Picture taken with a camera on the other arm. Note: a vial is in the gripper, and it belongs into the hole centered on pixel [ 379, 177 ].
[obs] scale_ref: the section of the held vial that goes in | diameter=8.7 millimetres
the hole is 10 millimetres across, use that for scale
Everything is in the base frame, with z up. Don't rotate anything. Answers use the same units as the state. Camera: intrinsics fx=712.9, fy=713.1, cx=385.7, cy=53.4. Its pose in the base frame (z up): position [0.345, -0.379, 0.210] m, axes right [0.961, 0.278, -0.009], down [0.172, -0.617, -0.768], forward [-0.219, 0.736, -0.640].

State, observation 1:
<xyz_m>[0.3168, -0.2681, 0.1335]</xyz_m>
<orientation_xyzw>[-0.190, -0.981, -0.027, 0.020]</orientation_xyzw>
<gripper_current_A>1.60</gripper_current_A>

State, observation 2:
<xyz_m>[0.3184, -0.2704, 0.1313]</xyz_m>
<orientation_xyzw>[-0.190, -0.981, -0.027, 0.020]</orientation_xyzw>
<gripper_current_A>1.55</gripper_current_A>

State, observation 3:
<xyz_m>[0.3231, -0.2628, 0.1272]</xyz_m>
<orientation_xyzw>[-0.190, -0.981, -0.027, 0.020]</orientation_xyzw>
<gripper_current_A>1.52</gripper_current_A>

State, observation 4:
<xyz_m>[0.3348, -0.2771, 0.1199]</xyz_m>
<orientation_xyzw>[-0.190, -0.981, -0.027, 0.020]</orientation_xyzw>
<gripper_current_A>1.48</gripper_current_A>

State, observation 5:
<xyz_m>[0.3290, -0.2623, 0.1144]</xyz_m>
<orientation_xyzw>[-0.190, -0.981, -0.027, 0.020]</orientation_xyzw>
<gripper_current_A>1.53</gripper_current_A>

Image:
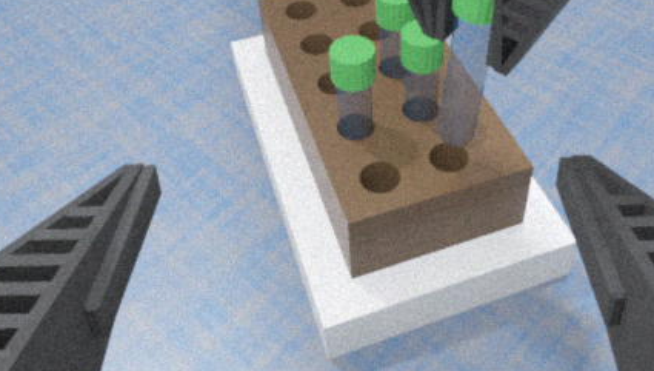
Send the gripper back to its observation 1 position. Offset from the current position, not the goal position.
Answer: [-0.0122, -0.0058, 0.0191]
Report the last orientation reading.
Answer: [-0.190, -0.981, -0.027, 0.020]
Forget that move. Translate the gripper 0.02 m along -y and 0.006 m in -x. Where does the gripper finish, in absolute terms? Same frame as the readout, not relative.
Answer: [0.3230, -0.2823, 0.1144]
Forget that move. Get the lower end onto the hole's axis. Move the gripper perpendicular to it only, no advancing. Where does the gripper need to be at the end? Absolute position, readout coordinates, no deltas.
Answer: [0.3130, -0.2719, 0.1144]
